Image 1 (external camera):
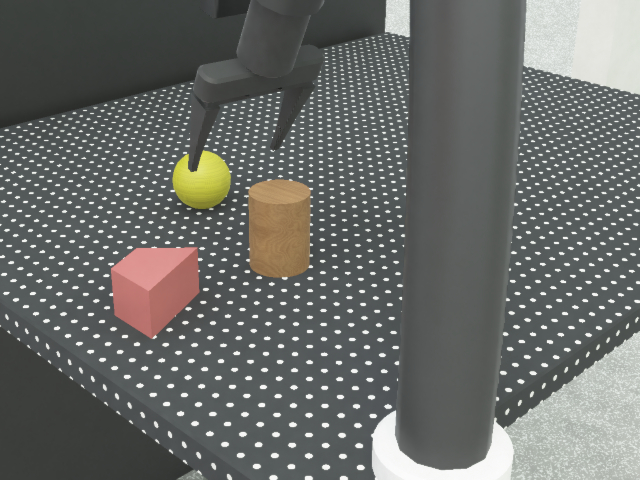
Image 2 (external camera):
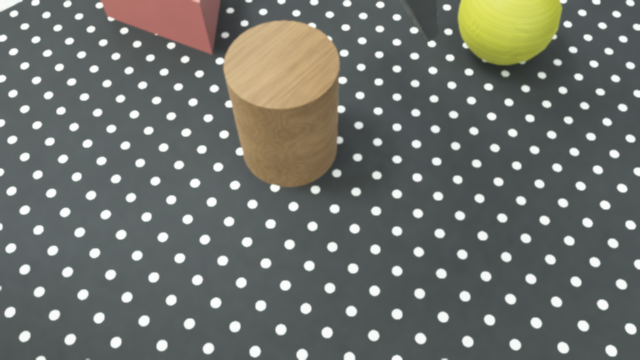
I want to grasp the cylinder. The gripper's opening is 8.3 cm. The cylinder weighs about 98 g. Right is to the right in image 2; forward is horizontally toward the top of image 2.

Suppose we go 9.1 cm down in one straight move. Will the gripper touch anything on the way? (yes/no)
yes
